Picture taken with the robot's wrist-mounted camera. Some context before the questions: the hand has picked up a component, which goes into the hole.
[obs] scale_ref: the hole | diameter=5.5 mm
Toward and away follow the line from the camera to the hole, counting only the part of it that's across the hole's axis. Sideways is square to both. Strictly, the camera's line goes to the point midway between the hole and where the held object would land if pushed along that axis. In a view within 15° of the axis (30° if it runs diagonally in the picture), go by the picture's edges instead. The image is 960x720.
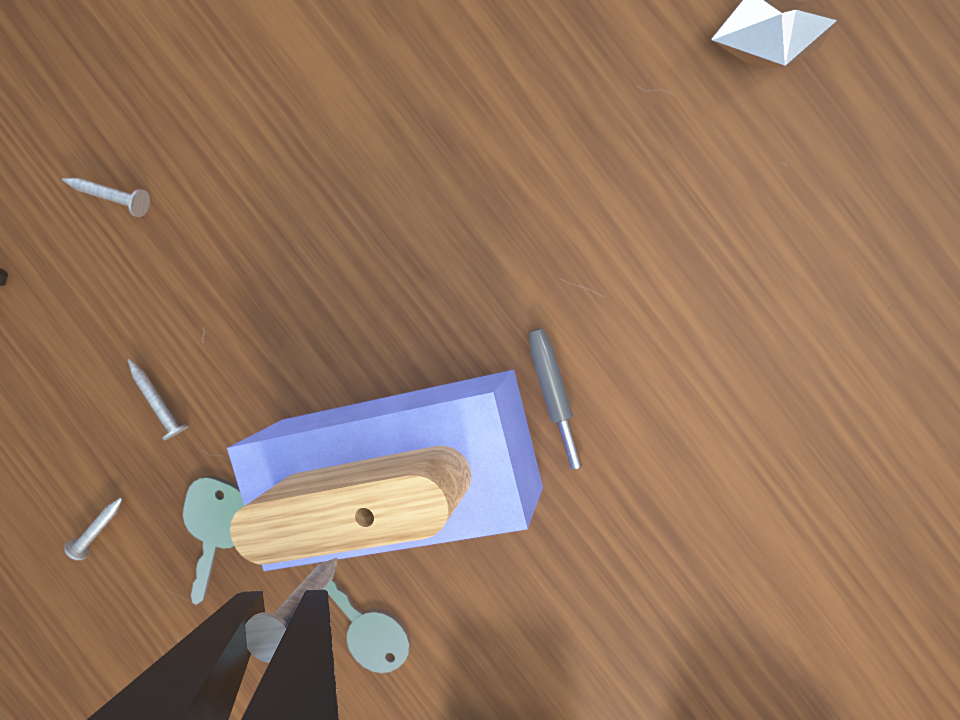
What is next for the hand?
Move the component 2 mm to the left and 2 mm away from the viewer. Then slide it straight in.
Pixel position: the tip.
[336, 558]
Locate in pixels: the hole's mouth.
[364, 517]
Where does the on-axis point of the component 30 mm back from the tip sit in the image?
[275, 629]
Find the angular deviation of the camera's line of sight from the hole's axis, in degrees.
30 degrees
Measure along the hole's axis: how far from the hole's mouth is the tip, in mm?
25 mm
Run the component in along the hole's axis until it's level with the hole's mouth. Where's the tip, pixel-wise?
[374, 518]
